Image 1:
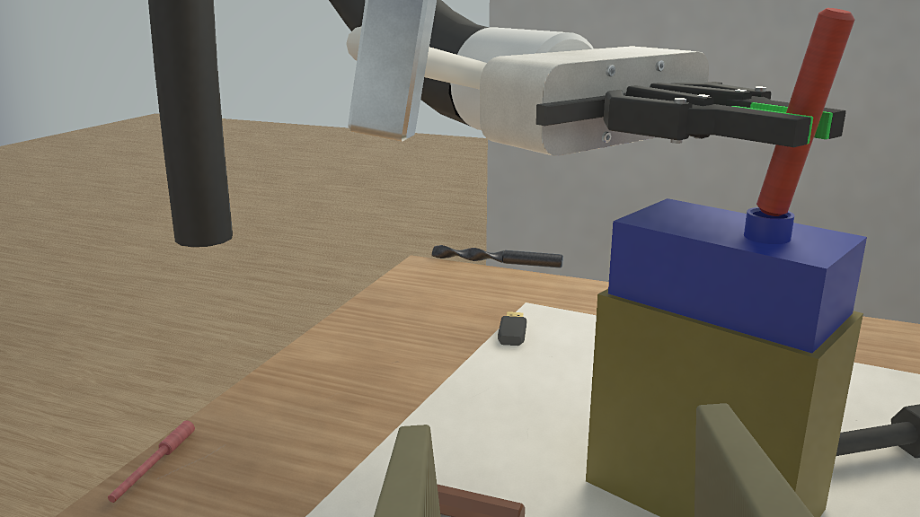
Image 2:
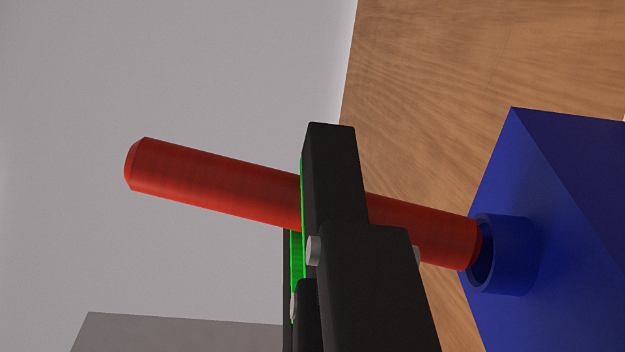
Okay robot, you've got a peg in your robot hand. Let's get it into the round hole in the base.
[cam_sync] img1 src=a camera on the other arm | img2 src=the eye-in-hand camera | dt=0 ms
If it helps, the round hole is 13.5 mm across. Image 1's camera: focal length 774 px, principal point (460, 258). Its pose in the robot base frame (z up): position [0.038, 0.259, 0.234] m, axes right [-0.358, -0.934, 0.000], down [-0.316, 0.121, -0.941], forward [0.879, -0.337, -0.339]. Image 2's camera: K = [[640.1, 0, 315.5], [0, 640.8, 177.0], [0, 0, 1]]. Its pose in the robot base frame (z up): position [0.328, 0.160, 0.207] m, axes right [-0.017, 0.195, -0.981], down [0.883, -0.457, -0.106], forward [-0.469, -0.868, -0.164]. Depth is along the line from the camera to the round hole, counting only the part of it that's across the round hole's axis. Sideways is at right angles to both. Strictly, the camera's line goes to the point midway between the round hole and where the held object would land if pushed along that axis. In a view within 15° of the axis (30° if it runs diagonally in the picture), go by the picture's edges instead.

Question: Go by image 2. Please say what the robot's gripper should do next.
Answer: Swing the peg's tail end 8° down in the image and 7° toward the camera, pivoting on its tip. Move the peg 1.2 mm down in the image. Then push it straight in.
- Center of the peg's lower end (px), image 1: (770, 211)
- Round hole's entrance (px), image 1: (770, 213)
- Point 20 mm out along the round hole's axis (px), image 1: (777, 164)
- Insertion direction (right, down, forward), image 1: [0.00, 0.94, 0.34]
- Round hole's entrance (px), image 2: (477, 252)
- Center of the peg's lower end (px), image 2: (475, 246)
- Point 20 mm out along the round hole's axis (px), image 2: (392, 244)
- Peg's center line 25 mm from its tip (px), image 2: (367, 220)
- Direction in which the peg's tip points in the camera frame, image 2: [0.97, 0.24, 0.03]
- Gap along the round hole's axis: 0.9 mm
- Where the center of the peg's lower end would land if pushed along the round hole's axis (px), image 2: (479, 247)
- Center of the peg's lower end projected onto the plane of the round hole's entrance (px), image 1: (770, 214)
